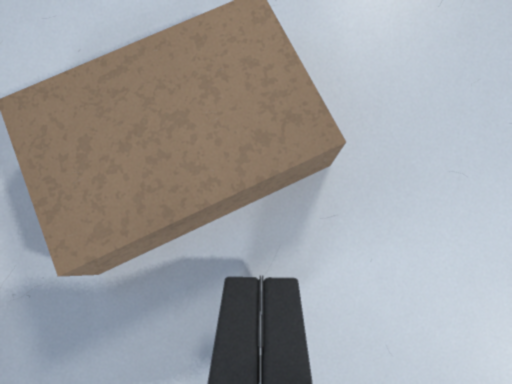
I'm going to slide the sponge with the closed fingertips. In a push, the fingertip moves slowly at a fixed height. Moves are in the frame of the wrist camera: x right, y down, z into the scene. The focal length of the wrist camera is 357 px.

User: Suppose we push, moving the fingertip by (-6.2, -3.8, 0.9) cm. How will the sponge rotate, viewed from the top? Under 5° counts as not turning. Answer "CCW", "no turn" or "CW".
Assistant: CW

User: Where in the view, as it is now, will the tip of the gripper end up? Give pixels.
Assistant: (100, 194)

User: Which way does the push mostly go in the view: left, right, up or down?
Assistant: left

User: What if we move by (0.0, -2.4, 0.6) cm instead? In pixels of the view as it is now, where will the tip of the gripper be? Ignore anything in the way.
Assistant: (260, 231)
